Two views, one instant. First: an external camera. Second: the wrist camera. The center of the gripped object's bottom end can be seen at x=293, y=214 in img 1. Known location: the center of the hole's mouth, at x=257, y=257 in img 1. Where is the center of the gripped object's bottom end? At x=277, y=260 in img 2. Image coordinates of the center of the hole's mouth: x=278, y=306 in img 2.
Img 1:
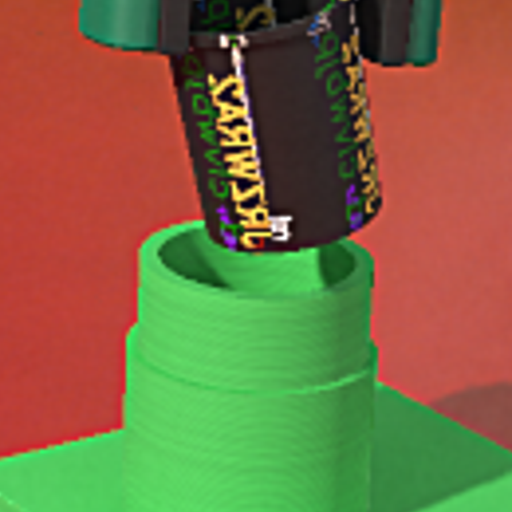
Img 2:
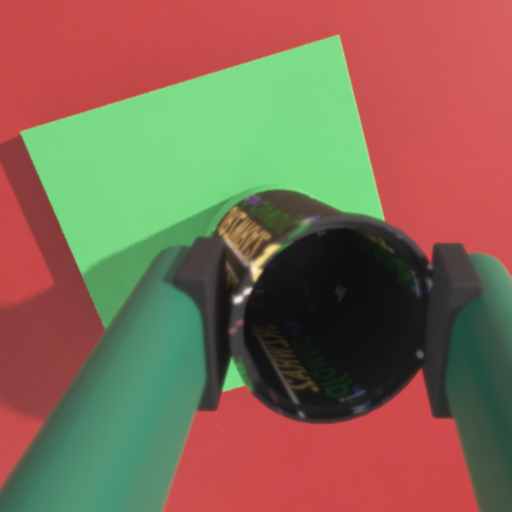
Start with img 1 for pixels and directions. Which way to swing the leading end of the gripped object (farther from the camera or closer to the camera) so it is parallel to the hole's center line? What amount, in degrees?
5 deg closer
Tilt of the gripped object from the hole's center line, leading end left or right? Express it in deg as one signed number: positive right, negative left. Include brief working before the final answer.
Leading end at x=293, y=214
30 mm back along its center line: x=266, y=63
If it were straight, that would be at x=302, y=57
The difference has a component of 35.6 px left
At about 5.49 px/mm, that's 35.6 / 5.49 = 6.5 mm
Its rear end leans asin(6.5 / 30) = 13° that way, so its leading end points right
Answer: 13
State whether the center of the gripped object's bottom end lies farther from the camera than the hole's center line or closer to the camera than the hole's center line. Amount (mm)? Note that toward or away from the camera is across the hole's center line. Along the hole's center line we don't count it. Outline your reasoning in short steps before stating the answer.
Img 1: leading end at x=293, y=214, hole at x=257, y=257
Img 2: leading end at x=277, y=260, hole at x=278, y=306
Let g be the gap along the axis, d the offset away from img 1's camera, and s the offset to the right in img 1
s ≈ 6.4 mm
In img 1 it looks 8.5 mm out along the axis: 0.94 g + 0.34 d = 8.5
In img 2 it looks -10.8 mm out along the axis: 0.33 g + 0.86 d - 0.38 s = -10.8
Solving: g = 14.6 mm, d = -15.3 mm
Answer: 15.3 mm closer
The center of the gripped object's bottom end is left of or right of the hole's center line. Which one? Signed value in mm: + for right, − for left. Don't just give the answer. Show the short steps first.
Leading end at x=293, y=214, hole at x=257, y=257
Gap along the axis ≈ 14.7 mm
Pushed straight in, it lands at x=289, y=288
Its miss has a component of 33.6 px right
Scale that way ≈ 5.23 px/mm
Offset = 33.6 / 5.23 = 6.4 mm
Answer: 6.4
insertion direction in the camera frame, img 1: [-0.07, 0.88, 0.47]
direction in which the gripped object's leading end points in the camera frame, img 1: [0.15, 0.83, 0.54]
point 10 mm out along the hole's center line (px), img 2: x=278, y=320
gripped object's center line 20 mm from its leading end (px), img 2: x=301, y=285
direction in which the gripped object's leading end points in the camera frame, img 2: [-0.30, -0.32, 0.90]
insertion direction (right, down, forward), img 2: [-0.07, -0.33, 0.94]
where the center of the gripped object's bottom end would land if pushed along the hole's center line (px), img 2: x=277, y=245
